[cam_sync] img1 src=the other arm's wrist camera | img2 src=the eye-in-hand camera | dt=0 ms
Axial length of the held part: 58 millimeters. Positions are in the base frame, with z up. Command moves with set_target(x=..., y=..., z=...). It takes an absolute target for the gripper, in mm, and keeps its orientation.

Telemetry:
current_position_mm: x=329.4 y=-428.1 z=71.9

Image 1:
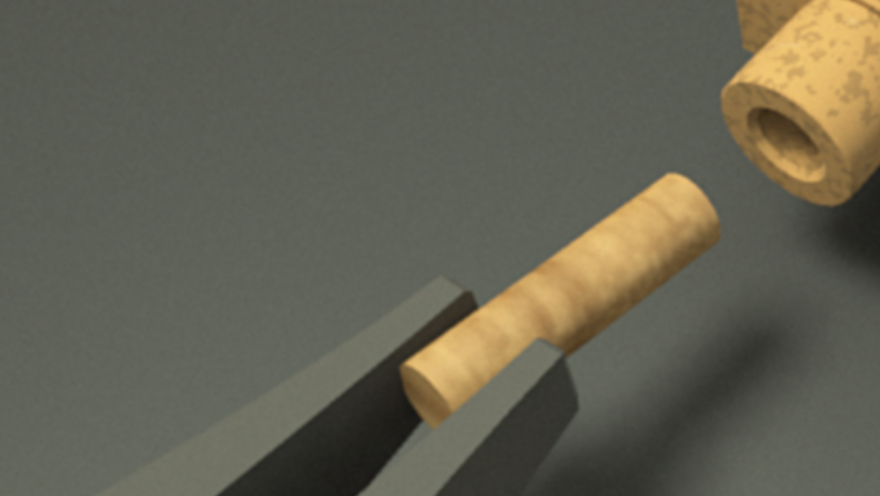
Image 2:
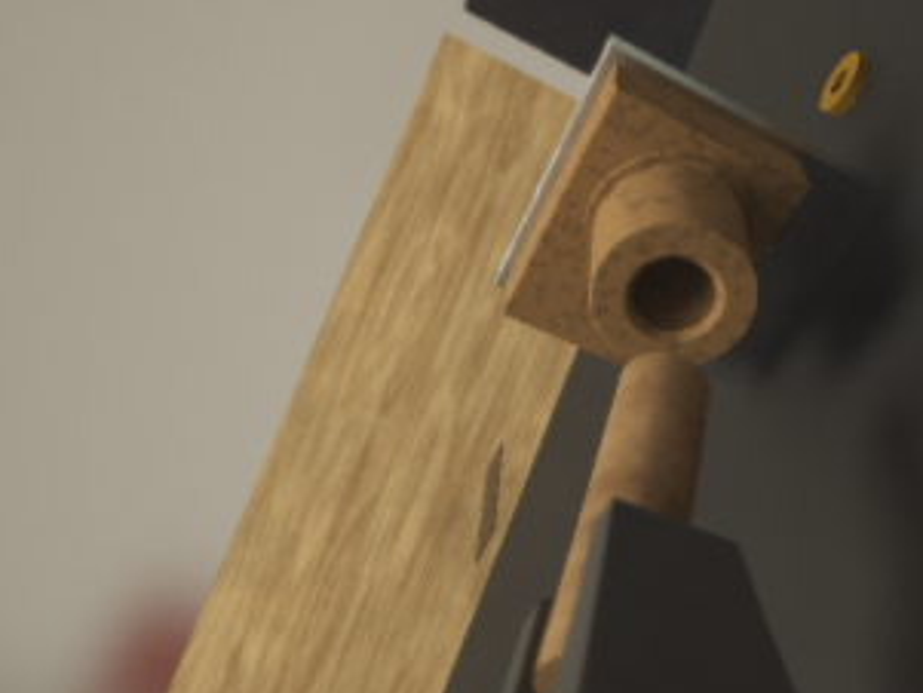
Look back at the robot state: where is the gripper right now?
x=329.4 y=-428.1 z=71.9

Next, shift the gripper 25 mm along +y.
set_target(x=329.4, y=-403.1, z=71.9)
